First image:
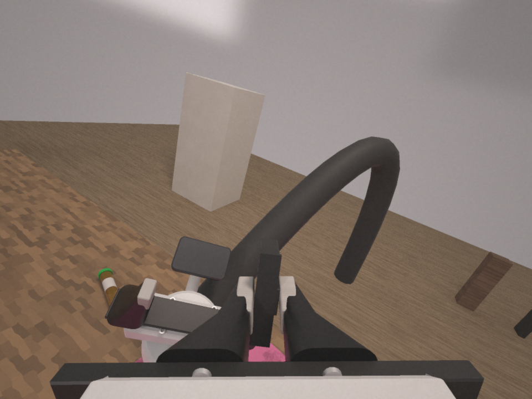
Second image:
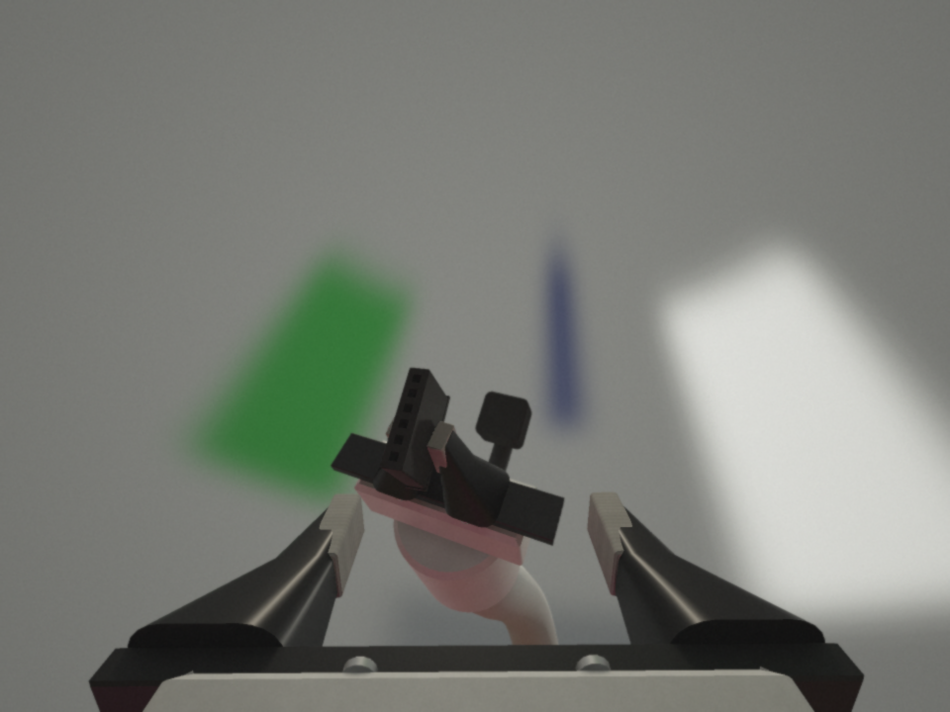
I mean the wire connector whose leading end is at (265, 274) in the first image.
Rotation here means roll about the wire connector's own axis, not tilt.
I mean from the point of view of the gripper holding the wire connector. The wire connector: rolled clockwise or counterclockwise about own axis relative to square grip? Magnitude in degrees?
7° clockwise
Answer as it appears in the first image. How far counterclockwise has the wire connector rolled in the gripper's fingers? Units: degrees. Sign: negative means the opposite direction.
-7
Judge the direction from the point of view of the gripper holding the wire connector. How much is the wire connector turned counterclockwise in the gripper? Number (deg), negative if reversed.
-7
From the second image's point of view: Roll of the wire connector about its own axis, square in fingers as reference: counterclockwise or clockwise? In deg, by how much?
7° counterclockwise
